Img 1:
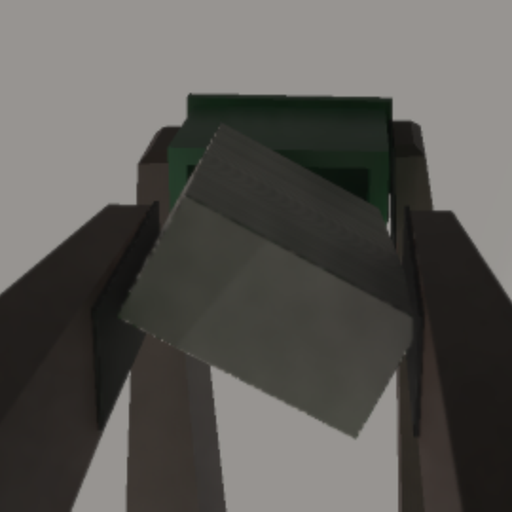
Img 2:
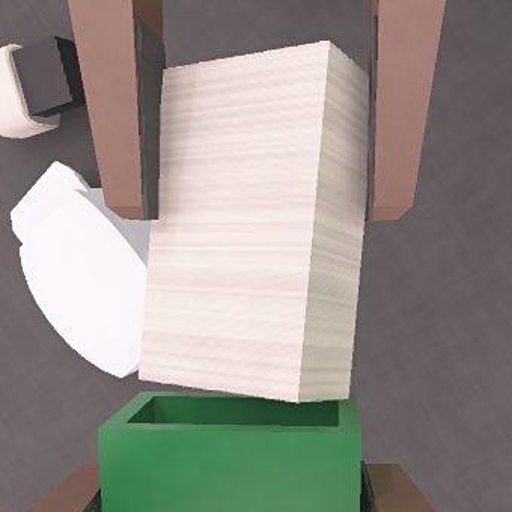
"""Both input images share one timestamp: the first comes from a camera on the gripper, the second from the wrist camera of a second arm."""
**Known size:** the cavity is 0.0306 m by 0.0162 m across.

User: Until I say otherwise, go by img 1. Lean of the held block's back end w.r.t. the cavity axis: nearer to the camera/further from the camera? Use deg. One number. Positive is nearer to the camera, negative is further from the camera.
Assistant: +10
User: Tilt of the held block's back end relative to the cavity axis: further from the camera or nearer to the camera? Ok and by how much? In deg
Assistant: nearer, 10°
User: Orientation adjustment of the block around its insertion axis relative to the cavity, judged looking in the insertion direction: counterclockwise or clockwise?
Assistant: counterclockwise
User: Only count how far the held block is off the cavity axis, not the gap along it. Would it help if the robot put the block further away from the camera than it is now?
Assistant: Yes
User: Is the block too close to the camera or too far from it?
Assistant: Too close
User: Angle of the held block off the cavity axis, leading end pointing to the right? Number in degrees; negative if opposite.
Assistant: -2
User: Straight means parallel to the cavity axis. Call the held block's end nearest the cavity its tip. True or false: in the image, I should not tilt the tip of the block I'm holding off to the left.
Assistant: True
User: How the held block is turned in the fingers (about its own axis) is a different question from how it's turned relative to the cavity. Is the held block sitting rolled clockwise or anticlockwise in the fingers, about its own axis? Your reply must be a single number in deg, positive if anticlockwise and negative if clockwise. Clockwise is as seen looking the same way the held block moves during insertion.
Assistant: -29
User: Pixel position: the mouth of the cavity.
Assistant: [278, 211]
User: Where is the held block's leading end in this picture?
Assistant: [278, 205]
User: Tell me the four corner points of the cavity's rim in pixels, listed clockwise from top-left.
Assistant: [186, 164], [370, 168], [368, 257], [188, 254]
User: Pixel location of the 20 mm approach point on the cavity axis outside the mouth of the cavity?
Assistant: [266, 268]
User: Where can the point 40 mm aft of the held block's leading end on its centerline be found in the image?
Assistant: [273, 290]
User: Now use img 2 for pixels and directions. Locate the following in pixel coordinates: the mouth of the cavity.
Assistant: [239, 410]
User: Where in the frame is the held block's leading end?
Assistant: [242, 389]
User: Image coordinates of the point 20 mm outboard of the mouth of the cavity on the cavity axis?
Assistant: [237, 279]
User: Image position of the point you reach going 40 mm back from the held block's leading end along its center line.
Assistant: [264, 132]
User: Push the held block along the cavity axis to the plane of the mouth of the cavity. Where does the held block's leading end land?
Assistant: [242, 406]
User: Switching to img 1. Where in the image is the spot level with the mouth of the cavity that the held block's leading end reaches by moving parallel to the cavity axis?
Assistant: [279, 198]
